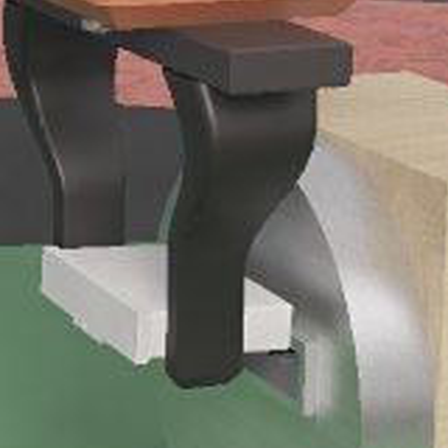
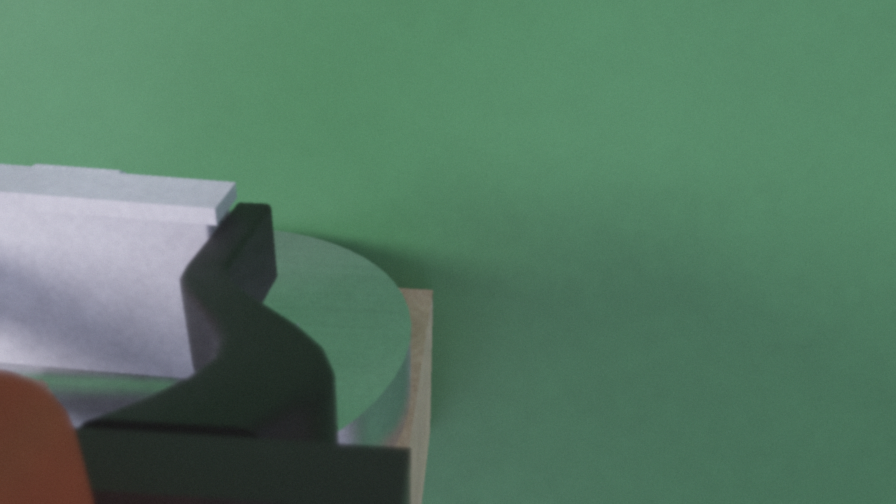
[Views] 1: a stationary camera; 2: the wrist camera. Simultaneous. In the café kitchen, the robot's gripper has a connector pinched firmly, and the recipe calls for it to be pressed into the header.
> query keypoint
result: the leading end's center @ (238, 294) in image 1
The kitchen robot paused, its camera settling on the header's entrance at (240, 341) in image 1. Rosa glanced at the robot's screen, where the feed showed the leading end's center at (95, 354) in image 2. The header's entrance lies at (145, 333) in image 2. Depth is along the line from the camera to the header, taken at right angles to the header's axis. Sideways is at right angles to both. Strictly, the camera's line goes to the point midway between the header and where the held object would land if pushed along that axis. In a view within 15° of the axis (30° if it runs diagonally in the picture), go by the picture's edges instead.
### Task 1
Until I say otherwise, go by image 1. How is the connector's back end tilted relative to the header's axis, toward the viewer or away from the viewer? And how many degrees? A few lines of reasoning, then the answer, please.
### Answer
If it were straight, the connector would be seen about 64° from end-on
It's seen about 65° from end-on
Its back end leans 65 - 64 = 1° away from the viewer, so its leading end points toward the viewer
So: 1° away
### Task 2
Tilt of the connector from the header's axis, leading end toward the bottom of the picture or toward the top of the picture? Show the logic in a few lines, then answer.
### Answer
Leading end at (238, 294)
20 mm back along its center line: (114, 300)
If it were straight, that would be at (115, 307)
The difference has a component of 6.5 px toward the top of the picture
At about 6.89 px/mm, that's 6.5 / 6.89 = 0.9 mm
Its back end leans asin(0.9 / 20) = 3° that way, so its leading end points toward the bottom of the picture
So: Down
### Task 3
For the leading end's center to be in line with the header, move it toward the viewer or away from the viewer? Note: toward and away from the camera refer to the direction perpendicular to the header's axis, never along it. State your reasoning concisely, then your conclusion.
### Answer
Image 1: leading end at (238, 294), header at (240, 341)
Image 2: leading end at (95, 354), header at (145, 333)
Let g be the gap along the axis, d the offset away from image 1's camera, and s the offset downward in image 1
s ≈ -7.1 mm
In image 1 it looks -0.5 mm out along the axis: 0.9 g + 0.43 d = -0.5
In image 2 it looks -6.2 mm across the axis (right is positive): 0.98 d + 0.18 s = -6.2
Solving: g = 1.8 mm, d = -5.0 mm
So: Away
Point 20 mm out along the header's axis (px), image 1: (119, 355)
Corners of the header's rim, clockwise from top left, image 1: (188, 286), (299, 353), (297, 401), (187, 331)
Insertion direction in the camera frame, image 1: [0.92, -0.05, 0.39]
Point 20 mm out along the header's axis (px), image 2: (120, 201)
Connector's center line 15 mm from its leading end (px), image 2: (73, 253)
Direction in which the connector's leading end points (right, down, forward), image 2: [-0.06, 0.88, 0.48]
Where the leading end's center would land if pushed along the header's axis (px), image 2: (98, 367)
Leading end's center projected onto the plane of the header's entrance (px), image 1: (249, 292)
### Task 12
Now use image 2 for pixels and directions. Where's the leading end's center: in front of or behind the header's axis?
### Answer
In front
